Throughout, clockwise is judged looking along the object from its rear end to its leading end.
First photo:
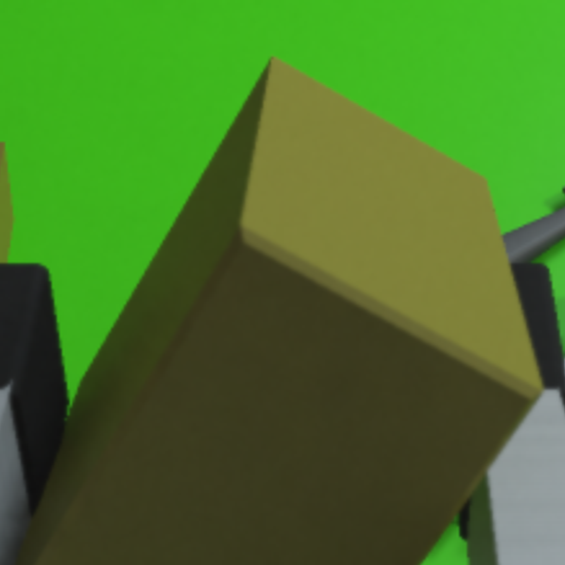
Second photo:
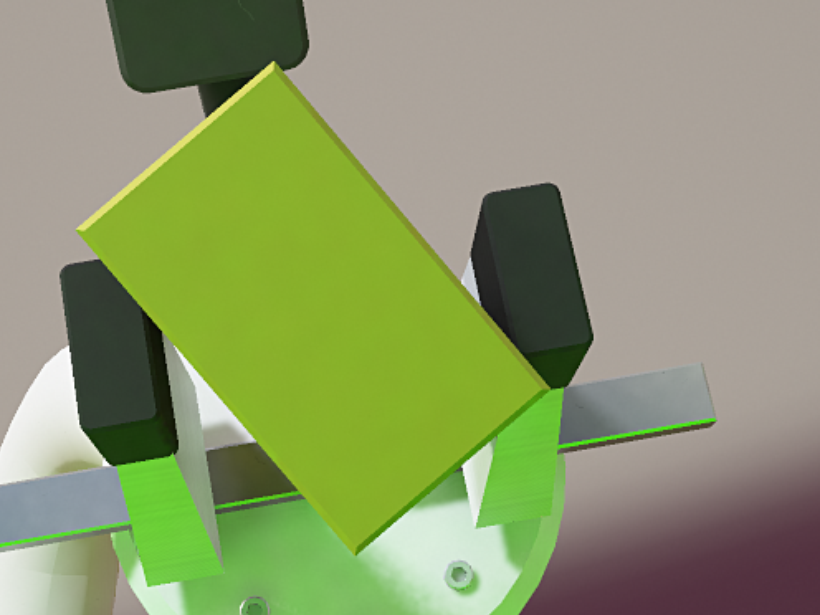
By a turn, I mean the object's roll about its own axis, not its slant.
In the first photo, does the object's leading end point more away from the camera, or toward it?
Away
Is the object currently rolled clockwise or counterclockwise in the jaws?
Clockwise
